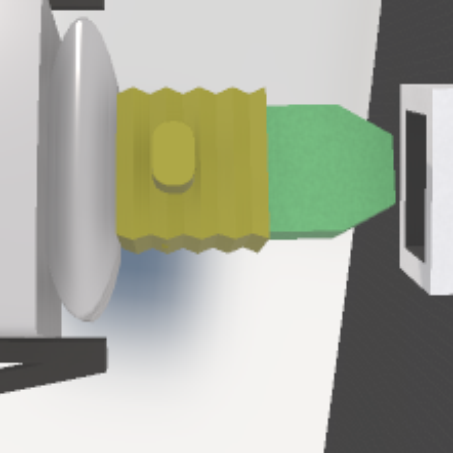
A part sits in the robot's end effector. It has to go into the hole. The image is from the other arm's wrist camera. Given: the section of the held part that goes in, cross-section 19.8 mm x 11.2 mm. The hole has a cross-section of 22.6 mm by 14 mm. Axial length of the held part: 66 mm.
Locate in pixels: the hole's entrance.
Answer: [415, 184]

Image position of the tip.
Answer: [390, 172]

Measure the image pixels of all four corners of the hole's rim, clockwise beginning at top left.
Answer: [406, 112], [425, 116], [424, 261], [405, 246]

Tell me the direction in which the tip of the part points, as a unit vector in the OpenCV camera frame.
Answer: [0.99, 0.00, 0.10]

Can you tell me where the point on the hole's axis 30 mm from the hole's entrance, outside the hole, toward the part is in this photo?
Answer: [228, 187]

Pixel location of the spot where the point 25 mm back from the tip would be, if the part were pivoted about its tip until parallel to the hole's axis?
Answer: [234, 174]

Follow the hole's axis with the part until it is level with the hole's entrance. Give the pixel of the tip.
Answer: [413, 171]

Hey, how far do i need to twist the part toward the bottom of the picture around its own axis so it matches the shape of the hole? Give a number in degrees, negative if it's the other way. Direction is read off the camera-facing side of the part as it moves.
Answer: 16

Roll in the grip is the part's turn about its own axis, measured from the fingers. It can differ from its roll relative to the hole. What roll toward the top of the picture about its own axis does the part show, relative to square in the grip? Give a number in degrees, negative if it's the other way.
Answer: 11

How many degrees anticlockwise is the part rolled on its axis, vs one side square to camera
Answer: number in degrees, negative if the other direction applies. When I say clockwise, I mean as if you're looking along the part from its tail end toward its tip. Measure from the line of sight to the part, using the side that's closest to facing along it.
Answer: 10

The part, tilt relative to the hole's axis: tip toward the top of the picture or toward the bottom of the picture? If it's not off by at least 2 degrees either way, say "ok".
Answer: ok
